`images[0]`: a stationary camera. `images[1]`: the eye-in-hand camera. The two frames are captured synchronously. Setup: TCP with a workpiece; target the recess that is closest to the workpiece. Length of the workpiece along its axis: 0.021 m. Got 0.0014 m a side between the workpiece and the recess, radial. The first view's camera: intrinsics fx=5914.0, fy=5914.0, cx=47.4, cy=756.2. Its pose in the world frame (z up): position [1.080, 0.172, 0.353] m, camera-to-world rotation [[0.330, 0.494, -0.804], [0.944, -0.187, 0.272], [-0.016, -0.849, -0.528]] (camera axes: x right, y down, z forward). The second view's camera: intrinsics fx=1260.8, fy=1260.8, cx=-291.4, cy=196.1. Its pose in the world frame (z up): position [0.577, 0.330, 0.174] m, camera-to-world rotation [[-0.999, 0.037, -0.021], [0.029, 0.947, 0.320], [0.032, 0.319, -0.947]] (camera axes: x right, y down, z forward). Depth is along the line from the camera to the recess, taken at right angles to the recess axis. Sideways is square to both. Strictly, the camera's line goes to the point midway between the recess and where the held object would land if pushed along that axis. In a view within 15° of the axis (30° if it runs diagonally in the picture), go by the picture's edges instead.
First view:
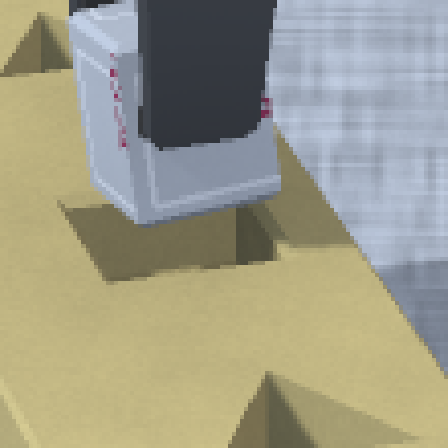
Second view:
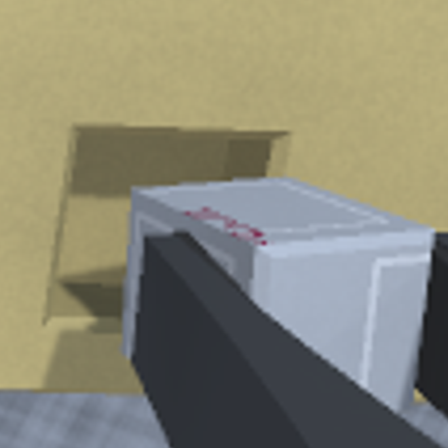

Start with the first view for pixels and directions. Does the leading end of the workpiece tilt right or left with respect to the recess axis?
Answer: right
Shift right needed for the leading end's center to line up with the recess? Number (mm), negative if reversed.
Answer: -1.2
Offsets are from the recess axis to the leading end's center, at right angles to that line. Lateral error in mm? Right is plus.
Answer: 1.2 mm
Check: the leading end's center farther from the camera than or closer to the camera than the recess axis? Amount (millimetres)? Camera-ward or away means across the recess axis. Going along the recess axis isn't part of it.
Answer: farther, 3.5 mm
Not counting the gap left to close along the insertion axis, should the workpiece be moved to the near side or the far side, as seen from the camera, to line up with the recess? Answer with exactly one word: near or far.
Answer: near
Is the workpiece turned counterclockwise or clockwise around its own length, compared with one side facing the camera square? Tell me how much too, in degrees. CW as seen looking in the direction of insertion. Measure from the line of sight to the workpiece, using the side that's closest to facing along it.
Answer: counterclockwise, 16.7 degrees
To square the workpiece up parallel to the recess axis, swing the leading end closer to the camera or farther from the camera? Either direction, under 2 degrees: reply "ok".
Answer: farther
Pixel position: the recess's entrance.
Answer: (175, 226)
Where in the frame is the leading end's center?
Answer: (186, 195)
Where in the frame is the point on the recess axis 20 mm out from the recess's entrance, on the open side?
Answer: (174, 61)
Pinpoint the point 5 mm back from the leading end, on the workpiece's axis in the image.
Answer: (180, 153)
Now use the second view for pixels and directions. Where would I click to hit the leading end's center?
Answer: (198, 262)
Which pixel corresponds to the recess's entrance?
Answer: (164, 234)
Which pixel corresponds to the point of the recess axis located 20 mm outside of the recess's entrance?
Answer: (251, 315)
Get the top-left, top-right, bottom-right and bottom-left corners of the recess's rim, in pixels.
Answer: (81, 136), (278, 143), (242, 326), (54, 320)
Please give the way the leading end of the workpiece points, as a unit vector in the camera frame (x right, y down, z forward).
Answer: [-0.20, -0.24, 0.95]
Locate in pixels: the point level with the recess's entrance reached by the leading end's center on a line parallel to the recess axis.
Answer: (190, 254)
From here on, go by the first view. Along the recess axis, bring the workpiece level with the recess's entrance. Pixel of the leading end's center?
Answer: (186, 211)
